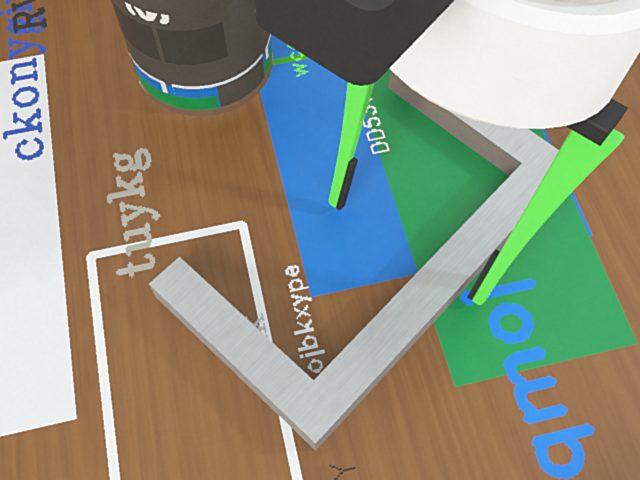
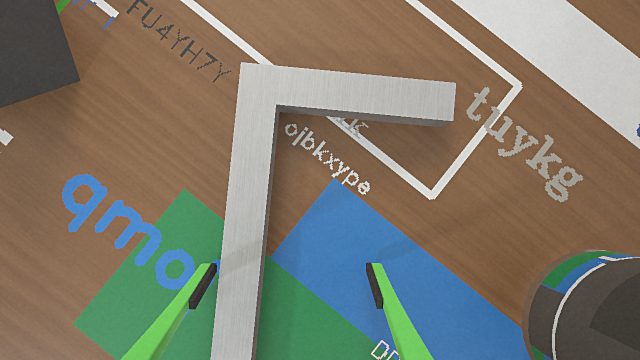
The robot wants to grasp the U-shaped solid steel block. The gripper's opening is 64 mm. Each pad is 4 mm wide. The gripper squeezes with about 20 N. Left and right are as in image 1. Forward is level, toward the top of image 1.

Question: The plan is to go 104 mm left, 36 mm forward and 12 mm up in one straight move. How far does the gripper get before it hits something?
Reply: About 4 mm
